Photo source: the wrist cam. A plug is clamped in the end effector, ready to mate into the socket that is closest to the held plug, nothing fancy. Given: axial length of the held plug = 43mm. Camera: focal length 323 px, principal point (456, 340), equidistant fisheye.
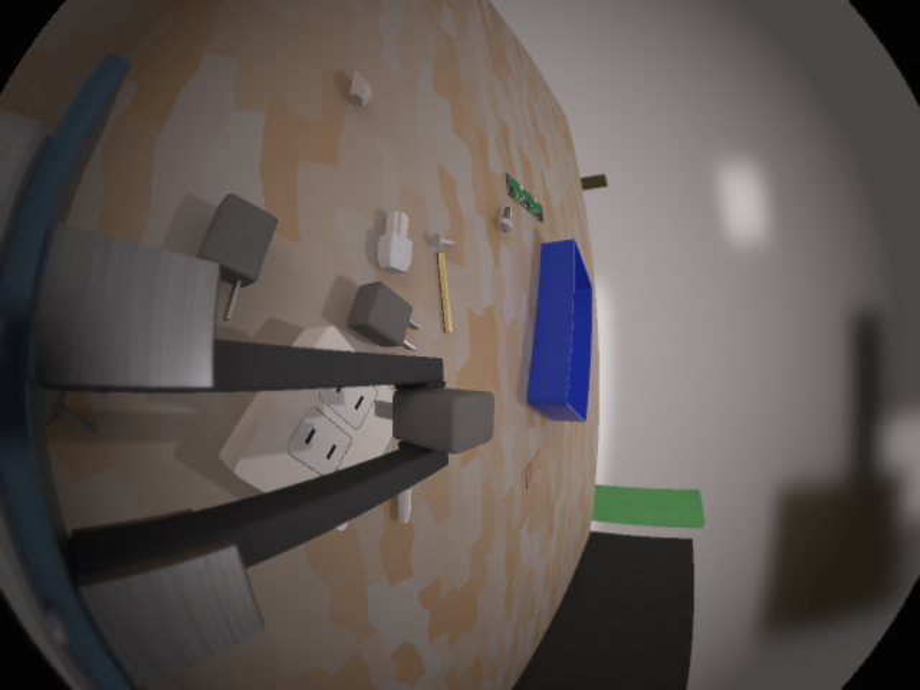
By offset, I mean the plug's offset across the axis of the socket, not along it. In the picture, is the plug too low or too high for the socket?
It's too low in the picture.
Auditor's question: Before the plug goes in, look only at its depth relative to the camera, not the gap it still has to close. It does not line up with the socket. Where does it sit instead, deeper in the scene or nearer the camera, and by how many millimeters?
Deeper in the scene, 6.1 mm
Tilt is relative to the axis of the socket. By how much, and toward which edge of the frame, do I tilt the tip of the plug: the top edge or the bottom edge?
2° toward the bottom edge
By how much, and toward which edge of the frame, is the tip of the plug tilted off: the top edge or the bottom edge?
2° toward the top edge
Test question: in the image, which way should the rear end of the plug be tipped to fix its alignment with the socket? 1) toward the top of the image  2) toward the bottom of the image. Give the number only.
1
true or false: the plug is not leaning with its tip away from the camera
false
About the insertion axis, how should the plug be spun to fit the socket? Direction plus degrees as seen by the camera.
CW 39°
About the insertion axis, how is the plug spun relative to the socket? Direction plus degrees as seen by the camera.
CCW 39°
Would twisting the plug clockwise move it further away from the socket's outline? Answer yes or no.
No
